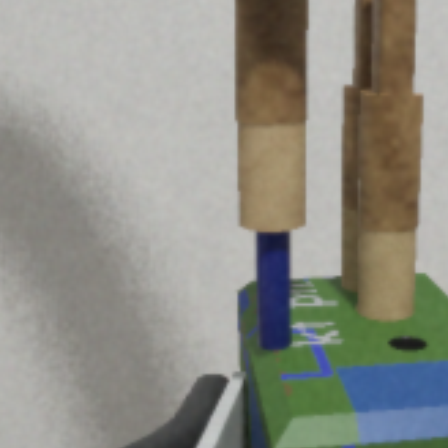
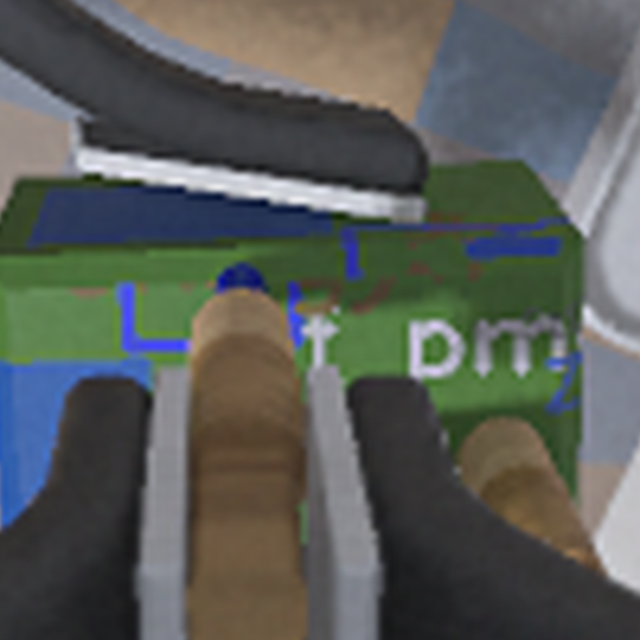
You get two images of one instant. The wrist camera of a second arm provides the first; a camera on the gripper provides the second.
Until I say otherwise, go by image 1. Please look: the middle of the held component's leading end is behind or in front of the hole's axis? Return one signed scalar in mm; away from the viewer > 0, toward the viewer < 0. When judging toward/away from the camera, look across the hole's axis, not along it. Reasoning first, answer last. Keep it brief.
Image 1: tip at (274, 344), hole at (407, 343)
Image 2: tip at (240, 286), hole at (224, 469)
Let g be the gap along the axis, d the offset away from image 1's camera, and s the offset to the right in image 1
s ≈ -16.5 mm
In image 1 it looks -0.8 mm out along the axis: 0.93 g + 0.37 d + 0.03 s = -0.8
In image 2 it looks 1.6 mm across the axis (right is positive): 0.98 d - 0.17 s = 1.6
Solving: g = 0.2 mm, d = -1.2 mm
Answer: -1.2
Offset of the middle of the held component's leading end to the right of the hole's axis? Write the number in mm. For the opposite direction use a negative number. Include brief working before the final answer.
Tip at (274, 344), hole at (407, 343)
Gap along the axis ≈ 0.2 mm
Pushed straight in, it lands at (274, 345)
Its miss has a component of 133.2 px to the left
Scale that way ≈ 8.06 px/mm
Offset = 133.2 / 8.06 = 16.5 mm
Answer: -16.5
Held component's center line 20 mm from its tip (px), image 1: (271, 184)
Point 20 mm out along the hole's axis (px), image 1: (414, 185)
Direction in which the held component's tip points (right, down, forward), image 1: [-0.02, 0.91, 0.41]
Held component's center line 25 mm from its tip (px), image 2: (242, 375)
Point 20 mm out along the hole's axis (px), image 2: (226, 560)
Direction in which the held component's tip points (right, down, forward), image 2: [-0.01, -0.30, 0.95]
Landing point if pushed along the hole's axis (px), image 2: (240, 286)
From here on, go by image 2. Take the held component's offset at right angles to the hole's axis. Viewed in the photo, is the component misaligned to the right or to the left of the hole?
Right
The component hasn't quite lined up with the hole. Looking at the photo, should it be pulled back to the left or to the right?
It should be pulled back to the left.
